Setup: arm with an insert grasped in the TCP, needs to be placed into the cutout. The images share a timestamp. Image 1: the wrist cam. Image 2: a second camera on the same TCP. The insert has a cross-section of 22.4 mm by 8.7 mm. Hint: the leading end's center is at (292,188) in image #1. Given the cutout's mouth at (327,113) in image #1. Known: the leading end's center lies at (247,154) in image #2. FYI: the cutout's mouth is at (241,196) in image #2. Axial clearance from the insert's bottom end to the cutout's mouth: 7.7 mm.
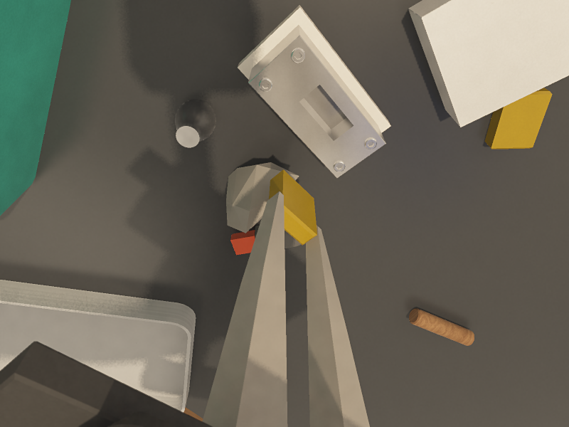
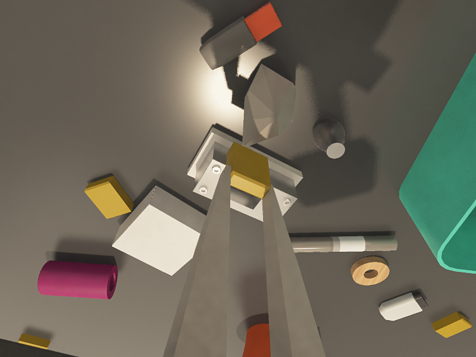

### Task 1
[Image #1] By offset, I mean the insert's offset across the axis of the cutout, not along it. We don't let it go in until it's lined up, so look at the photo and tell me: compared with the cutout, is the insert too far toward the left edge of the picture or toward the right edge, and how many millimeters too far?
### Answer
Toward the left edge, 19.6 mm
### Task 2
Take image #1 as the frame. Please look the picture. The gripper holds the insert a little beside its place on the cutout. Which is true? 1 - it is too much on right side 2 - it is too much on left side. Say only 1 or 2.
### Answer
2
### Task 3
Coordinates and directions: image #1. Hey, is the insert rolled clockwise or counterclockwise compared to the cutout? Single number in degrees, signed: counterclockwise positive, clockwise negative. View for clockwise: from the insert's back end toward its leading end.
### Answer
1
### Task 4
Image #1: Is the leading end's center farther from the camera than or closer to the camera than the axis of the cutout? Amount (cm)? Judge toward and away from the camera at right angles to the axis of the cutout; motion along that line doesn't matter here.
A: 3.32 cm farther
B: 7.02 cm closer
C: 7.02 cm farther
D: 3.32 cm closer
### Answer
A
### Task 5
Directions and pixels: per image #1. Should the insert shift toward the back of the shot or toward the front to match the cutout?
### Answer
Toward the front
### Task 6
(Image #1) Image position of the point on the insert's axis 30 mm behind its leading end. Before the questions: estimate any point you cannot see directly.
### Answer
(292,224)
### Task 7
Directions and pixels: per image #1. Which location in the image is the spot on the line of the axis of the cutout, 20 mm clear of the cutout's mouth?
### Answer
(330,132)
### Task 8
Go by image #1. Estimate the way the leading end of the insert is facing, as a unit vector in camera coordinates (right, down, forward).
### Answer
[0.00, -0.58, 0.81]
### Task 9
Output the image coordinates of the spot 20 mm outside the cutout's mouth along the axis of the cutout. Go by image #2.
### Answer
(241,217)
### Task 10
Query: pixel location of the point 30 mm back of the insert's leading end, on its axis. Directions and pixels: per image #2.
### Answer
(248,184)
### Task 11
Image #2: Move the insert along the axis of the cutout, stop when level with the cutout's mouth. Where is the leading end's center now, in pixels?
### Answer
(247,147)
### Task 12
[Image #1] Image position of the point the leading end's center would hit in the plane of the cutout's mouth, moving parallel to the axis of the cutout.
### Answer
(292,180)
